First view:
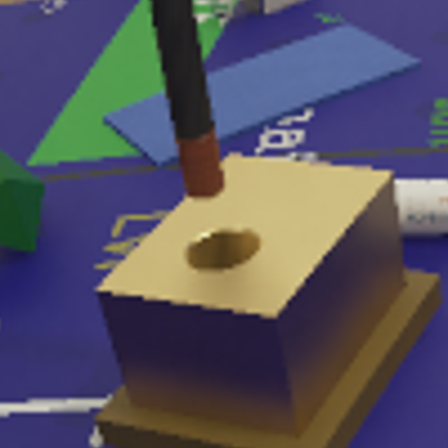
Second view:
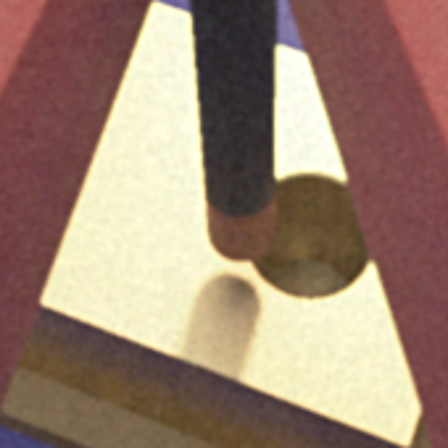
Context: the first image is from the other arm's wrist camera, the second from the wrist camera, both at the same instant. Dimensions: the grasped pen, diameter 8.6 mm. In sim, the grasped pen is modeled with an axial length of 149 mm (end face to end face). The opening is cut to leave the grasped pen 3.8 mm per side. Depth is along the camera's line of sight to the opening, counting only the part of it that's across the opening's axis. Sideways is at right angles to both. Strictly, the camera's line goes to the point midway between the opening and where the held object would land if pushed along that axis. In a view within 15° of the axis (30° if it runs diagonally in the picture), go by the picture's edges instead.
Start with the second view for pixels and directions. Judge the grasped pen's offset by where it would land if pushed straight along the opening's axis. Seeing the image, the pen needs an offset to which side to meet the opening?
The right
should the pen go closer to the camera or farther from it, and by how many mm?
farther from the camera, 3.9 mm
